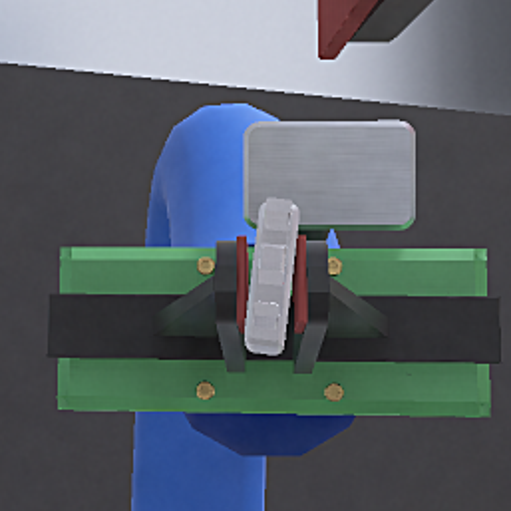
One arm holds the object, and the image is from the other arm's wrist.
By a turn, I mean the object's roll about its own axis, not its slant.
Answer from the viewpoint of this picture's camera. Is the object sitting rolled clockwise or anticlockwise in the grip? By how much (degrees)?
7 degrees clockwise

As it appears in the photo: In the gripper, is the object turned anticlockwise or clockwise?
Clockwise

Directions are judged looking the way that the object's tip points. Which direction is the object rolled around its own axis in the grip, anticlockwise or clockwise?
Anticlockwise

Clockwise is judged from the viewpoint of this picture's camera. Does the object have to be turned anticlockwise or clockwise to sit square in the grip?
Anticlockwise

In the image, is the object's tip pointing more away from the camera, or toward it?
Toward
